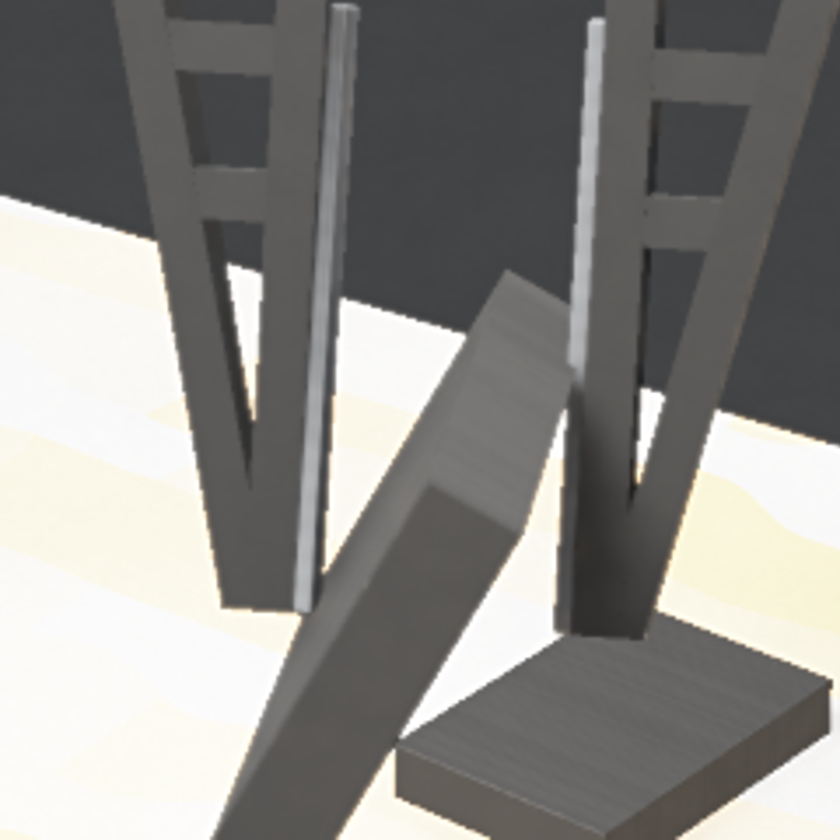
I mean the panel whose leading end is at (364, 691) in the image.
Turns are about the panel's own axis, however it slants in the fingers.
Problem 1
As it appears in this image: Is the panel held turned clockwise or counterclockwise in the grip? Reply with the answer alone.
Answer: clockwise
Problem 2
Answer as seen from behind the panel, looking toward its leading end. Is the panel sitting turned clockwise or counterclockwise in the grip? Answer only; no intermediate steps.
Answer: counterclockwise
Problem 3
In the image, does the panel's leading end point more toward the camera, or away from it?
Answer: toward
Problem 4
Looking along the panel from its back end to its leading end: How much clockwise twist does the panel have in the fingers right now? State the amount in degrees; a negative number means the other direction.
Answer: -28
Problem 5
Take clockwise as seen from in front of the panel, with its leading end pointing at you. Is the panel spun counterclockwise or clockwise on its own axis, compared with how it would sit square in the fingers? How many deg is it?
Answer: clockwise, 28°
